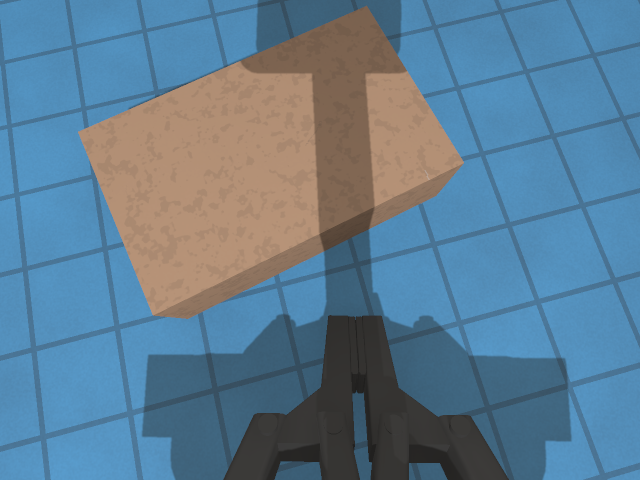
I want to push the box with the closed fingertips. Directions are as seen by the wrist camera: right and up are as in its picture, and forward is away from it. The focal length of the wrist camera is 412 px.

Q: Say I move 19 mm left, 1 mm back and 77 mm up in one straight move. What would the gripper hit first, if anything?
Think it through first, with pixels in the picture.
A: Path of the gripper's tip: (354, 326) to (291, 70)
Height above the table: 5 mm to 23 mm
After 21 mm, a finger hits the box at (312, 247).
Answer: The box
